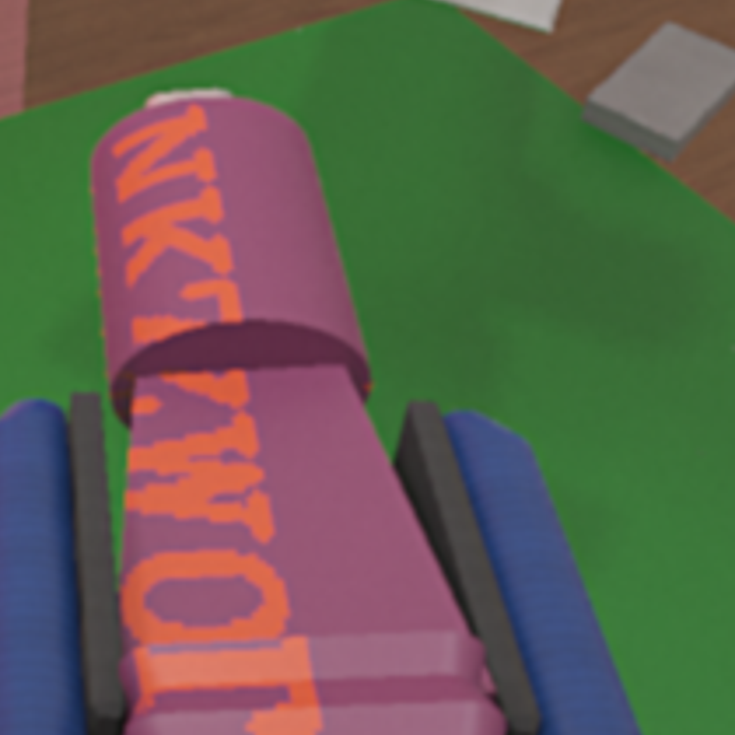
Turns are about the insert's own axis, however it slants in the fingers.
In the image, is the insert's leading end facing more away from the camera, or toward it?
away
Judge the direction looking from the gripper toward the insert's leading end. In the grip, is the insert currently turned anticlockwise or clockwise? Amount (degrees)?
anticlockwise, 8°
